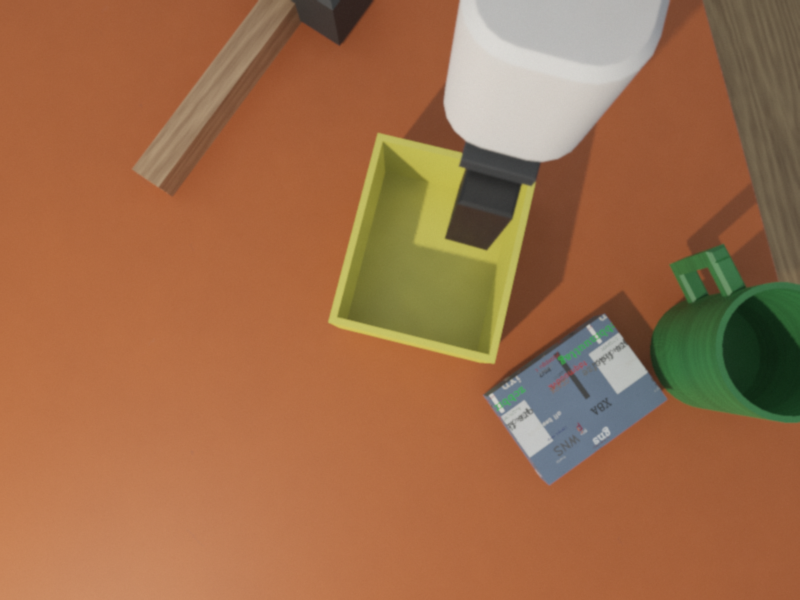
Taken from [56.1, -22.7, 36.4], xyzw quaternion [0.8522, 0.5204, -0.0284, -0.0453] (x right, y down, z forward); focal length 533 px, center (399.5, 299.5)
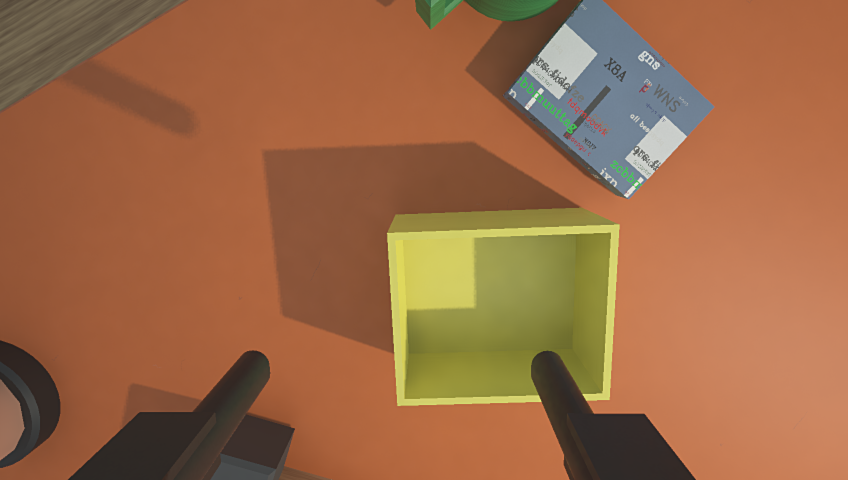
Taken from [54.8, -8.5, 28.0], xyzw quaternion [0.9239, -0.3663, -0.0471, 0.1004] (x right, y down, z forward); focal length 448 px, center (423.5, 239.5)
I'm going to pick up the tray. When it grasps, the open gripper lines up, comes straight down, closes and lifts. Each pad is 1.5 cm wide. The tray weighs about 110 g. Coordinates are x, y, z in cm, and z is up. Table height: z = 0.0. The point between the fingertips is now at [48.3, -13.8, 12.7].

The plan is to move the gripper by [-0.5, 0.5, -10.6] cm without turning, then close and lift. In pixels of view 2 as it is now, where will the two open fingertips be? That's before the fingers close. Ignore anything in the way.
[320, 279] and [480, 279]

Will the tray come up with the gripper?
Yes

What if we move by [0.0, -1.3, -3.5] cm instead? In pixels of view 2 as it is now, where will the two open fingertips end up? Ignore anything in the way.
[319, 348] and [532, 348]

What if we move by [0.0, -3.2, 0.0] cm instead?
[331, 421] and [584, 422]

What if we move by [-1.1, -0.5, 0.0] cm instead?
[261, 394] and [516, 395]

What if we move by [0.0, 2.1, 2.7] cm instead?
[189, 364] and [504, 365]
